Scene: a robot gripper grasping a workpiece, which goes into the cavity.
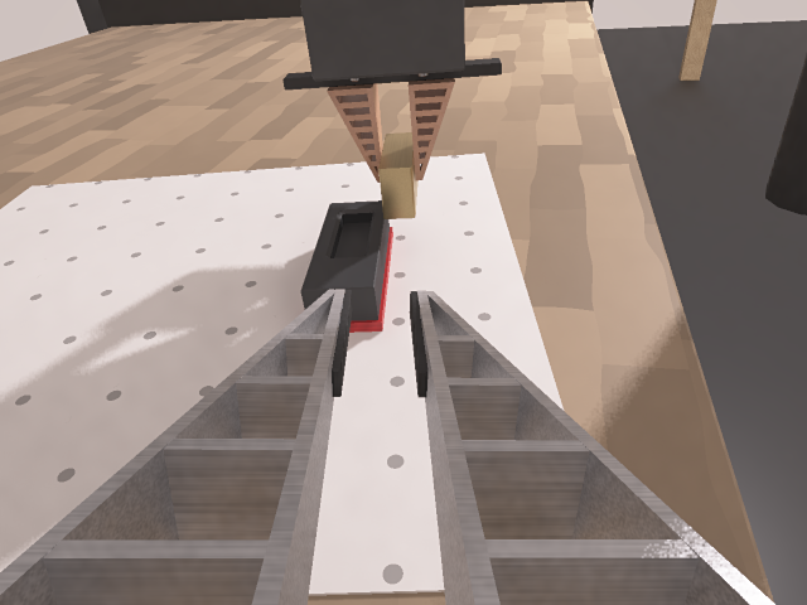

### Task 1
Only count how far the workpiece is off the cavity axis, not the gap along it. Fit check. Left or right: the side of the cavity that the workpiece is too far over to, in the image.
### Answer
Right
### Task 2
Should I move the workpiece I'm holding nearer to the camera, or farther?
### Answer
I should move it nearer.
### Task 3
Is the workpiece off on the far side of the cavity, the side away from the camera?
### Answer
Yes
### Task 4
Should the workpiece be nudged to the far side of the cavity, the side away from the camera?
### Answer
No
